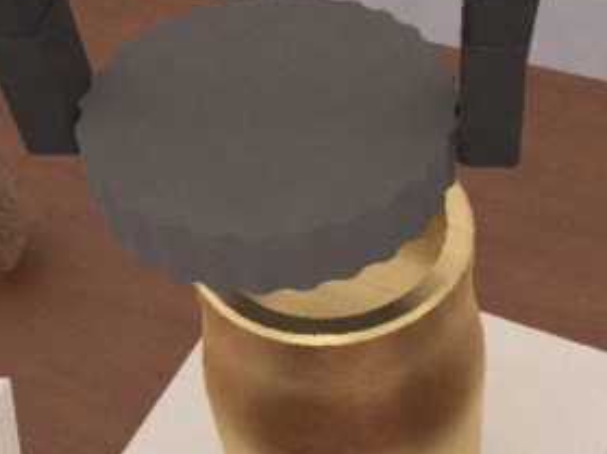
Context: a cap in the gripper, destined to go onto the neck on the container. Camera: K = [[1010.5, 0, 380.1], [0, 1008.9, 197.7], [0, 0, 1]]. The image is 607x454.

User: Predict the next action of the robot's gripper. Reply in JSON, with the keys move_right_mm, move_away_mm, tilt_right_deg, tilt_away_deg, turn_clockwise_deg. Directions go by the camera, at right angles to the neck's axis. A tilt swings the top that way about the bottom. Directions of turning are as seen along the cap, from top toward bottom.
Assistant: {"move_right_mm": 7.4, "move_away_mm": 4.8, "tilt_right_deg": -1, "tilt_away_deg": -2, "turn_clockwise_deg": 0}

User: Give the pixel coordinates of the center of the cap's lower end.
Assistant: [276, 155]

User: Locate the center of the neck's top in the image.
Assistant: [329, 223]

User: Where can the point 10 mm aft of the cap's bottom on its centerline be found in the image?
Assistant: [270, 107]

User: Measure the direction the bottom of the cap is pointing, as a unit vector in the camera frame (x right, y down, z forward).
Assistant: [0.02, 0.71, 0.70]

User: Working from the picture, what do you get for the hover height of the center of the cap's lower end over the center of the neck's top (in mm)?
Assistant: 23.0

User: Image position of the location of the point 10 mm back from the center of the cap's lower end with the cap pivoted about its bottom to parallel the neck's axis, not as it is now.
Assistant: [269, 108]

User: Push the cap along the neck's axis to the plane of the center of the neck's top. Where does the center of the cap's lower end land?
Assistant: [291, 248]

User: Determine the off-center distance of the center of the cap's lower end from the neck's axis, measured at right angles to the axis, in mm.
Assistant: 8.8
